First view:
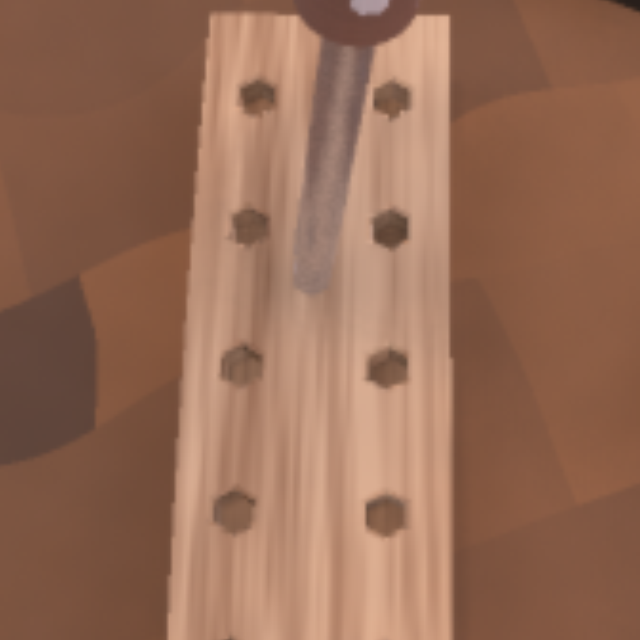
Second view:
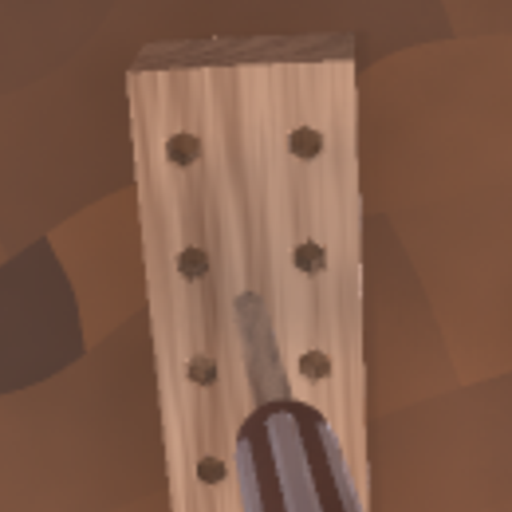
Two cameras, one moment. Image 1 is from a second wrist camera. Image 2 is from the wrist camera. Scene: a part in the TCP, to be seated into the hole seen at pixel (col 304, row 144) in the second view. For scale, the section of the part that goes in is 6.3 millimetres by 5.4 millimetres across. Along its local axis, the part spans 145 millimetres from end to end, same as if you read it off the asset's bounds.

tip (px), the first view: (310, 278)
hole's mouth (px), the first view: (391, 97)
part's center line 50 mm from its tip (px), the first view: (337, 107)
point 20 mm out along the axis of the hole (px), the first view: (387, 39)
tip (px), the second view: (248, 305)
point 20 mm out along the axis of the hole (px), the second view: (300, 177)
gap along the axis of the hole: 0.6 mm
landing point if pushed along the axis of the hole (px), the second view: (248, 304)
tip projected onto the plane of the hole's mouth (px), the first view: (311, 280)
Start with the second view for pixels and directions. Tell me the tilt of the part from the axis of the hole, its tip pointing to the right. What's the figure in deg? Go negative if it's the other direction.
-7
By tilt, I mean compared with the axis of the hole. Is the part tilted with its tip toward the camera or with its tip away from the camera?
It's tilted 8° with its tip away from the camera.
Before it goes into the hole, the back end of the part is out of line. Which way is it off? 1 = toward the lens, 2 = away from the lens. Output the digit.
1
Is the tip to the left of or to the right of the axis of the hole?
left
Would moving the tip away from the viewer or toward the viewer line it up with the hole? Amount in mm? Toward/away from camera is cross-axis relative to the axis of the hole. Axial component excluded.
toward, 32.7 mm
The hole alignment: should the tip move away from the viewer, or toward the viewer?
toward
